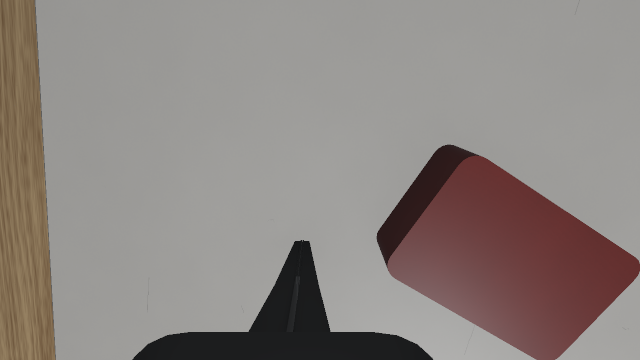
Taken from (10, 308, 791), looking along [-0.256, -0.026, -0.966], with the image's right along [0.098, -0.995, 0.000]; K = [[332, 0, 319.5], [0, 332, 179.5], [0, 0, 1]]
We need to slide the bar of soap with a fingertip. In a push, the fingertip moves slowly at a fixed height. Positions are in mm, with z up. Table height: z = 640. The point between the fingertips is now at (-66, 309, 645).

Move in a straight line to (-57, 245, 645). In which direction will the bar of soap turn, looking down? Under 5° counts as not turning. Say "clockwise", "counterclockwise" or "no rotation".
no rotation

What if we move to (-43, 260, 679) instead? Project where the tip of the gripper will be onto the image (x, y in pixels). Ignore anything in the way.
(434, 252)

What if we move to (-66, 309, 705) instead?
(292, 346)

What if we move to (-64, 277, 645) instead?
(368, 255)

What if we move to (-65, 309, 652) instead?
(301, 257)
